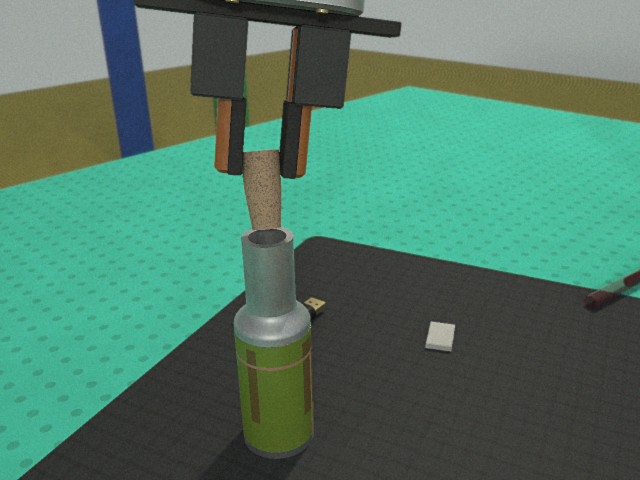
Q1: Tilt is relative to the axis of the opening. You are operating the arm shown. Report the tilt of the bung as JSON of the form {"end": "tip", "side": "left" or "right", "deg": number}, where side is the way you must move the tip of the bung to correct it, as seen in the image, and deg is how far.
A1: {"end": "tip", "side": "left", "deg": 2.1}

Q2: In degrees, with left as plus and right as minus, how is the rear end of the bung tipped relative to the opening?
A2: +2.1°

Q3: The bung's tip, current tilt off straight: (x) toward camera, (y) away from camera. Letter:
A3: x

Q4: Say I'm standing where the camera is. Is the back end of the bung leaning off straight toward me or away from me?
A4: Away
